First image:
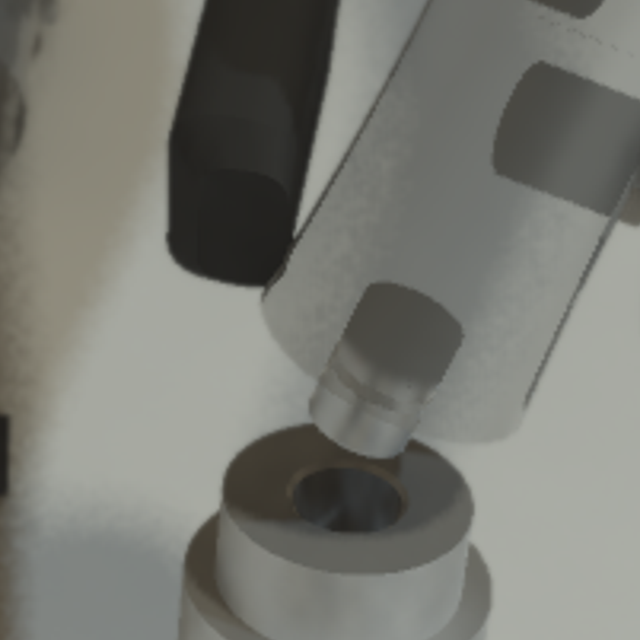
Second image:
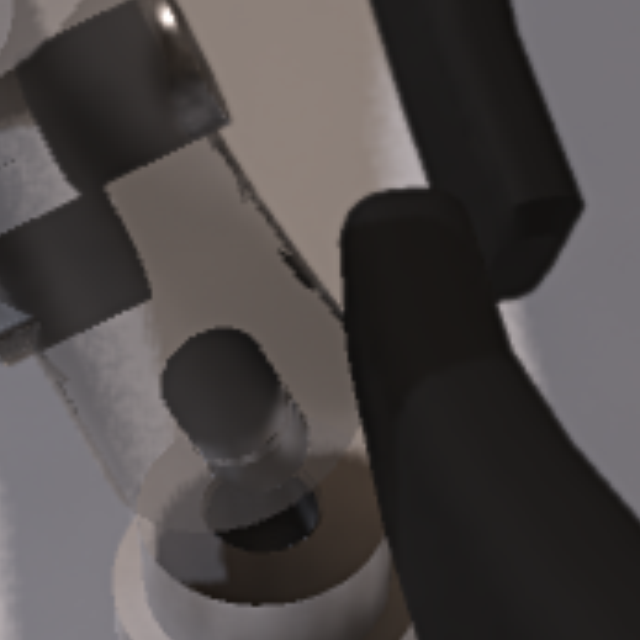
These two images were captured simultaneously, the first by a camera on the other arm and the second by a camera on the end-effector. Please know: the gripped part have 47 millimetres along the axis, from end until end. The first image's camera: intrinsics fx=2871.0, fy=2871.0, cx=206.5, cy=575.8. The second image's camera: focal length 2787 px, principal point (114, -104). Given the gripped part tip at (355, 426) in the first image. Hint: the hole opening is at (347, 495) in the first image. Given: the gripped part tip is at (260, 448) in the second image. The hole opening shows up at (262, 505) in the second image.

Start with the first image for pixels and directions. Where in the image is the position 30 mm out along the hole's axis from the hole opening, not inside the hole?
(400, 67)
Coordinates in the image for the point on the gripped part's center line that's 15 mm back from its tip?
(462, 223)
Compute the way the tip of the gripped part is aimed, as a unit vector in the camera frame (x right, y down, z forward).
[-0.39, 0.77, 0.51]
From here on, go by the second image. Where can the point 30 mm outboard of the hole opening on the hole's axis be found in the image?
(239, 142)
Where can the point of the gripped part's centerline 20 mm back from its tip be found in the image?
(140, 265)
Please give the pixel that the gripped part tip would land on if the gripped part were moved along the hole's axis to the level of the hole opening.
(264, 506)
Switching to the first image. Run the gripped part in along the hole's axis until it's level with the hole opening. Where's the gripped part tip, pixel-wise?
(346, 494)
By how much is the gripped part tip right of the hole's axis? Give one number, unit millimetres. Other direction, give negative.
0
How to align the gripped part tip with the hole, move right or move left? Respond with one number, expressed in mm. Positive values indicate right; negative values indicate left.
0
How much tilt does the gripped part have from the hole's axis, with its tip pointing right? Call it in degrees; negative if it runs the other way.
-18.7
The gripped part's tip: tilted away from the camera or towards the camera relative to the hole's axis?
towards
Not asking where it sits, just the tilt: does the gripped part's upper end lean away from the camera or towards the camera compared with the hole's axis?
away
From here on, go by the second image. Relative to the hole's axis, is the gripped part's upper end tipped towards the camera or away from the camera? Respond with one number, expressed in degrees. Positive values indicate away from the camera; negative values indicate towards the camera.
-9.2
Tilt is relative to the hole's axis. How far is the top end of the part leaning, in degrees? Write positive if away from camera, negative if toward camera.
-9.2°
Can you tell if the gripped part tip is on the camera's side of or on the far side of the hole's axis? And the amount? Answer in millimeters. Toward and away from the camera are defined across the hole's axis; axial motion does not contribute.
0 mm
